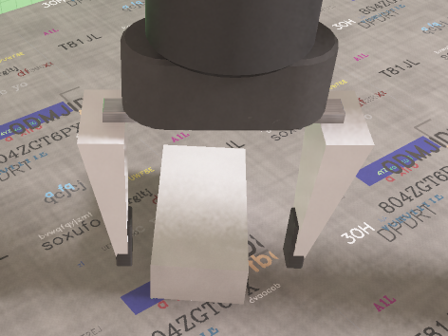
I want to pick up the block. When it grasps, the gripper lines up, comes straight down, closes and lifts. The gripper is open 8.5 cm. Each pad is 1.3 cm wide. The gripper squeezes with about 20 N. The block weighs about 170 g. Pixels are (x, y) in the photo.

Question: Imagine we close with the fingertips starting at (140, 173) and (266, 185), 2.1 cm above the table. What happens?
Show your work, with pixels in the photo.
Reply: Way in: clear.
The fingers overlap it by 0.8 cm from their tips.
Width at the pads: 5.6 cm
Once gripped, the pads press on it head-on.
Weight: about 170 g
Center of mass: (200, 218), 3.2 cm horizontally from the middle of where it's gripped
The pads can hold that.
Answer: It's held firmly, and lifts cleanly.
